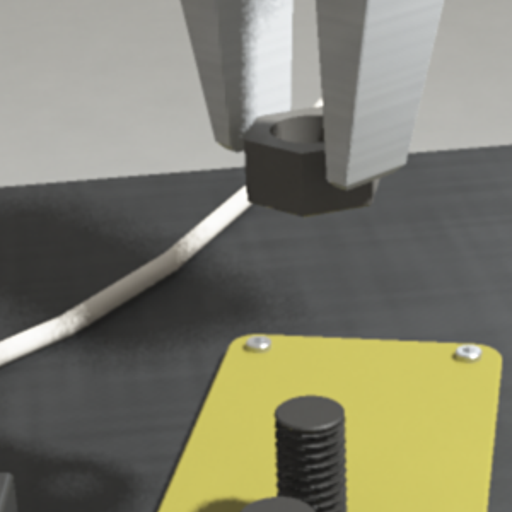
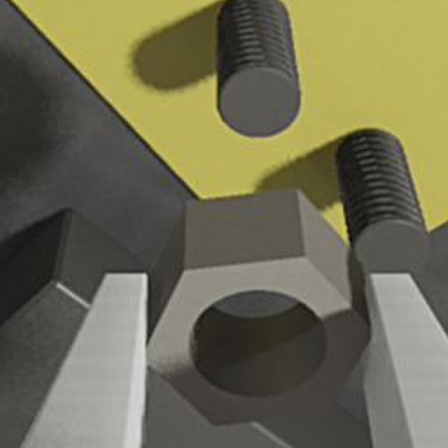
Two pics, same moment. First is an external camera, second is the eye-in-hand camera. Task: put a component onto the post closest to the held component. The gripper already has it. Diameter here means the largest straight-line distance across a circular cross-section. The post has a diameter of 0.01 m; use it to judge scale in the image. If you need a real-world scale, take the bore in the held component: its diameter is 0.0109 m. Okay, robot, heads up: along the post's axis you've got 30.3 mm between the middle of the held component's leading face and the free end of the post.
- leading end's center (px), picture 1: [314, 191]
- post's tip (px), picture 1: [309, 411]
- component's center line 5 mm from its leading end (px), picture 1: [313, 154]
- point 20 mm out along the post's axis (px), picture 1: [306, 276]
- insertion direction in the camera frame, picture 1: [0.05, 0.89, 0.45]
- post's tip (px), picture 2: [259, 104]
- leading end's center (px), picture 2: [253, 268]
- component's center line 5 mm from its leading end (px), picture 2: [256, 311]
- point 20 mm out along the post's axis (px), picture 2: [268, 220]
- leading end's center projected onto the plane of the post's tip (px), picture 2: [243, 78]
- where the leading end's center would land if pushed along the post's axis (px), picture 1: [318, 398]
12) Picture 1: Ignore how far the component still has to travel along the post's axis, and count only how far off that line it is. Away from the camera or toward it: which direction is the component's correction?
Toward the camera.
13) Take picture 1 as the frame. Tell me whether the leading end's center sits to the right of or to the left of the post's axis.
right
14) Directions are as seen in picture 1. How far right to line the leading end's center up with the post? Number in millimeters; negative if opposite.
-1
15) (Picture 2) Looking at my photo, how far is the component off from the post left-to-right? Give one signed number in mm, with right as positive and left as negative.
-2 mm
